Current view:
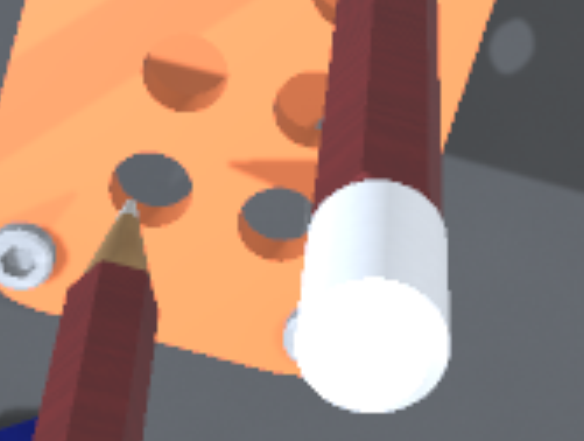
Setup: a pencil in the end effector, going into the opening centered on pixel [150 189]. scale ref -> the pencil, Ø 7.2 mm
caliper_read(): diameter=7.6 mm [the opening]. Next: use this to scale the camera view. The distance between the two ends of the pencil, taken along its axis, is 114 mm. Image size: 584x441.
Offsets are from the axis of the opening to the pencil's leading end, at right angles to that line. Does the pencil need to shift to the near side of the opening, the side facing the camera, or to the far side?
far

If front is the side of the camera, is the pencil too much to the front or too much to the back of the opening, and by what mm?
Too much to the front, 4.2 mm.

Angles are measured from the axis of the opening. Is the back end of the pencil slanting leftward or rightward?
It slants rightward.

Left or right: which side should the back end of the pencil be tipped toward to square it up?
Left

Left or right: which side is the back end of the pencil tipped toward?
Right

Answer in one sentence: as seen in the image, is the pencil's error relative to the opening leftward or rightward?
Its error is leftward.

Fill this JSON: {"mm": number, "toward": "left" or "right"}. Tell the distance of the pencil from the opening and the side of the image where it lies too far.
{"mm": 1.3, "toward": "left"}

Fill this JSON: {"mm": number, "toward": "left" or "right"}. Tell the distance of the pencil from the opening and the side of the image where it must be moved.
{"mm": 1.3, "toward": "right"}
